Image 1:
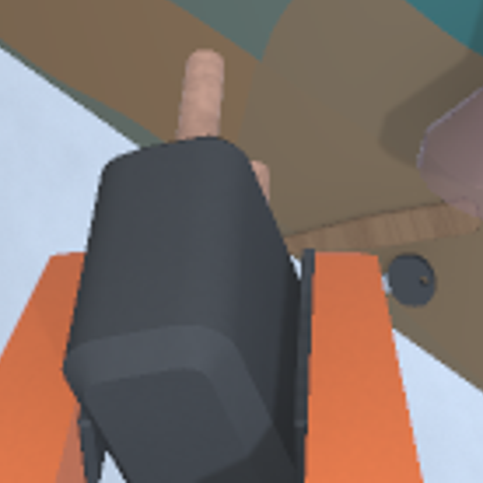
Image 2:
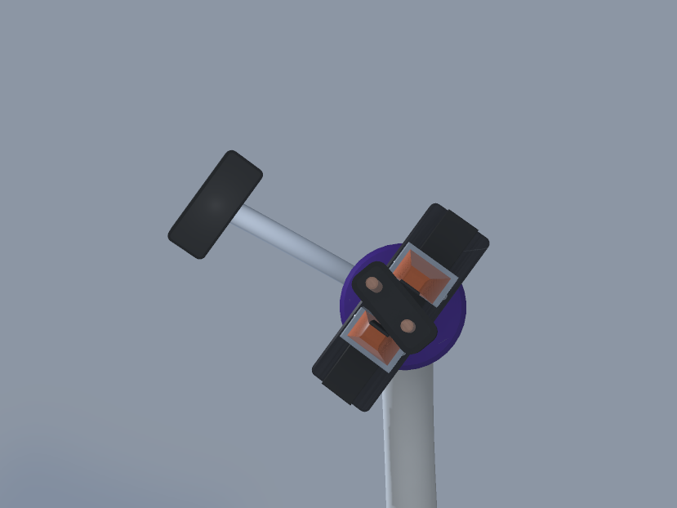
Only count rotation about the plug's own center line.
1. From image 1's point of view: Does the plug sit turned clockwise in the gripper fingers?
no
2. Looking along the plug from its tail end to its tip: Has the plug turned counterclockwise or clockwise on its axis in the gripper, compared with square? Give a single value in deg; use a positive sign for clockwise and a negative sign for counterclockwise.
-14.1
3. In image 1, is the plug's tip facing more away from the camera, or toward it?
away
